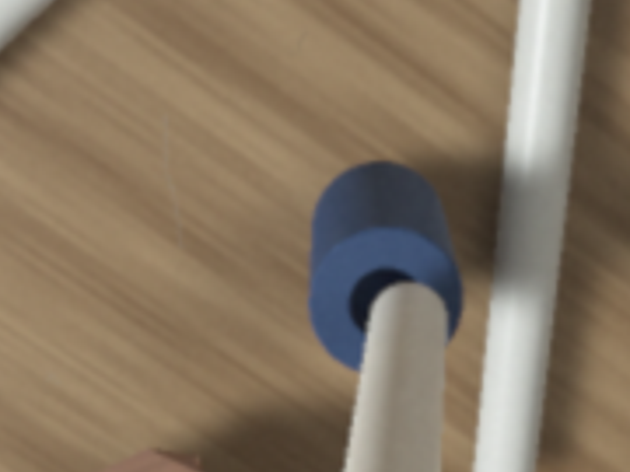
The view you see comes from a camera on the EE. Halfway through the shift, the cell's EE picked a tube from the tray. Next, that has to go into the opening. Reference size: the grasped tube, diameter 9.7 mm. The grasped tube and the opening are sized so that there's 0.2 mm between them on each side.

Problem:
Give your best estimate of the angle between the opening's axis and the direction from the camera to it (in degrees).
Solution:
18 deg

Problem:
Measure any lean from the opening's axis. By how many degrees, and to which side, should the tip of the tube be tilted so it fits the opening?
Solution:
5° to the left

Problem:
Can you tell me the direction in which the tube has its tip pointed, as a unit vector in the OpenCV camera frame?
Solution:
[0.16, -0.49, 0.86]

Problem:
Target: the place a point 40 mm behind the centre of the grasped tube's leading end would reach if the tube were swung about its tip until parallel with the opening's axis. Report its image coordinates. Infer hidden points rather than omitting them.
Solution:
x=425, y=436

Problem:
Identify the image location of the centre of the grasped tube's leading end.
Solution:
x=408, y=319

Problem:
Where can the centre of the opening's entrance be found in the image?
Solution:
x=385, y=304

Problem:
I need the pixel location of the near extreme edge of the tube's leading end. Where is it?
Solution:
x=404, y=283

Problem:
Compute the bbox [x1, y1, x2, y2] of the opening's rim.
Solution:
[348, 267, 423, 339]

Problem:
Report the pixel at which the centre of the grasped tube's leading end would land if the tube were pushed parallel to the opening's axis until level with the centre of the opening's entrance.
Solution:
x=406, y=304

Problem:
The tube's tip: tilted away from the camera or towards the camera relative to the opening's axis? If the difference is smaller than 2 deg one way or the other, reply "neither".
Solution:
neither
